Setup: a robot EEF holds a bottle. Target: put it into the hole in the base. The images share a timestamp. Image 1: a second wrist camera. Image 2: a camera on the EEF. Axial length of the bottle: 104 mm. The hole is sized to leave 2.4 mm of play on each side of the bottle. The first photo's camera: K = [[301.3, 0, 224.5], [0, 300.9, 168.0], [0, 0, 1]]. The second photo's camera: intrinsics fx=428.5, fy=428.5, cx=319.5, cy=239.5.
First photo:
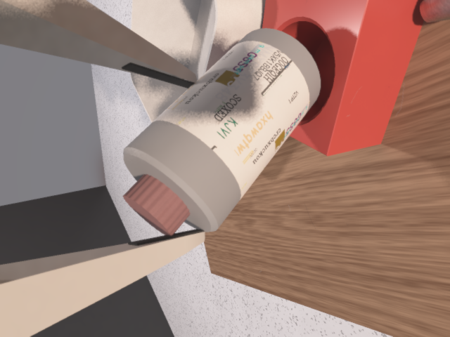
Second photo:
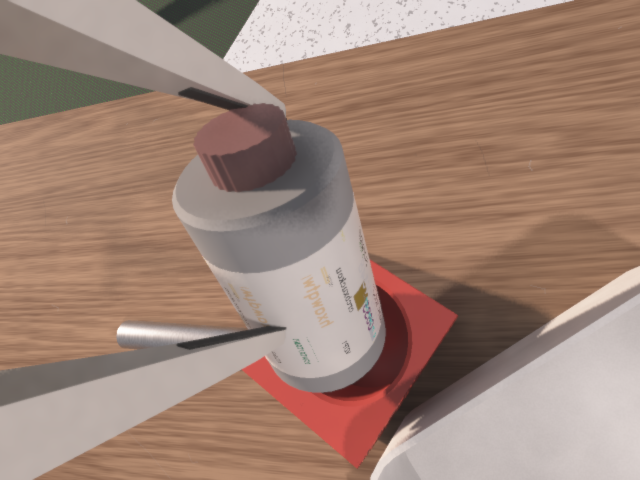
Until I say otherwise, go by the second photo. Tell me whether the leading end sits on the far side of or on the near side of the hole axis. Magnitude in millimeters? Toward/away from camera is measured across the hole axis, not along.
far side, 5 mm

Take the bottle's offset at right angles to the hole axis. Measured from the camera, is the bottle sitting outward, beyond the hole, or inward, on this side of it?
Outward

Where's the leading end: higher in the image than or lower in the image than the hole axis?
higher

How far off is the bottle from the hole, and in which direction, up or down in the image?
1 mm up
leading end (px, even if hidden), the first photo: x=277, y=72
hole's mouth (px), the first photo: x=293, y=74
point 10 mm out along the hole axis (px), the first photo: x=279, y=74
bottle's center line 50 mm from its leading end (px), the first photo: x=224, y=131
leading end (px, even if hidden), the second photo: x=326, y=337
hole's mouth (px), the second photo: x=345, y=337
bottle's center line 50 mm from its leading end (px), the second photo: x=293, y=260
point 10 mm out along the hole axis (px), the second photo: x=340, y=338
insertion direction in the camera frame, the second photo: [0.31, 0.18, 0.93]
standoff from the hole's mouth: 16 mm
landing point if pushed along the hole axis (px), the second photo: x=336, y=336
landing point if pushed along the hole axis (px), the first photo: x=298, y=71

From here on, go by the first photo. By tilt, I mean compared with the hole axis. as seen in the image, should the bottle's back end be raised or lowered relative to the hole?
it should be raised.
